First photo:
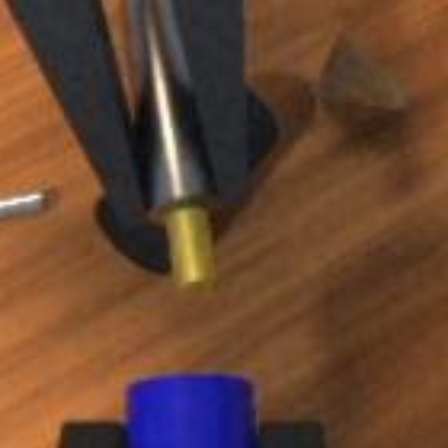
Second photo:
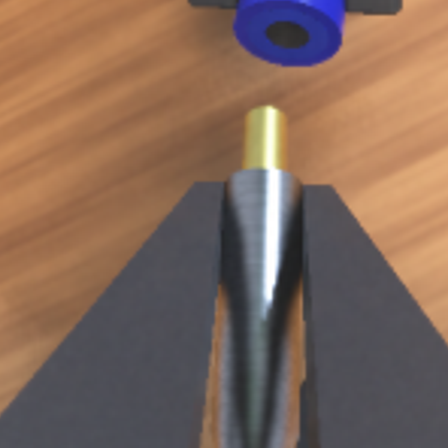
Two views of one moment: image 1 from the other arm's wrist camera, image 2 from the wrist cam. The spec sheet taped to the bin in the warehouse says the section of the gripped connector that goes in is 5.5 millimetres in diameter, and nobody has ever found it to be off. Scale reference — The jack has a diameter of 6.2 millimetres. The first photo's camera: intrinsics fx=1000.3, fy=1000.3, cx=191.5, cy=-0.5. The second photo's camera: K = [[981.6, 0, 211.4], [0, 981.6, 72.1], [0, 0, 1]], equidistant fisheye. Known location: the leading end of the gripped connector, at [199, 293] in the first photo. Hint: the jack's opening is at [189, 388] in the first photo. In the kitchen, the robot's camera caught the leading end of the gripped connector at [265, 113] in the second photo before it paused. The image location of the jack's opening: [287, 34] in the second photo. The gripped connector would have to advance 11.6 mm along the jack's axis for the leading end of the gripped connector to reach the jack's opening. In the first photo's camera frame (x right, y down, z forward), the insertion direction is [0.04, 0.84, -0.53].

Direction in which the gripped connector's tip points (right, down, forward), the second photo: [0.05, -0.82, 0.57]
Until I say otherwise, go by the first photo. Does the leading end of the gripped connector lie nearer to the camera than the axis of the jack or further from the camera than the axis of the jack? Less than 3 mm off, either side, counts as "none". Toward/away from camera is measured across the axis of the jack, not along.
none
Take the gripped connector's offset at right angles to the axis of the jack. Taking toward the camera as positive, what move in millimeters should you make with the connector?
2.1 mm
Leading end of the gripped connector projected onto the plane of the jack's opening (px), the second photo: [278, 43]
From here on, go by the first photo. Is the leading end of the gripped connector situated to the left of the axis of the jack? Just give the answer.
No
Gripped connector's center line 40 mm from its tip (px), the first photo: [153, 26]
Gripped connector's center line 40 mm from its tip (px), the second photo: [255, 410]
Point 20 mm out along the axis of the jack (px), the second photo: [265, 160]
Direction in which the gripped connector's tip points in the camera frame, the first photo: [0.16, 0.82, -0.55]
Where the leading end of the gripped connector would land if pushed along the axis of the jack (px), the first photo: [203, 391]
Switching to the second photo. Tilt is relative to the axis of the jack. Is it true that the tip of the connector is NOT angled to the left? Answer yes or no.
no
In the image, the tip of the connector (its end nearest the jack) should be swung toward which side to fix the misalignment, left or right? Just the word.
right
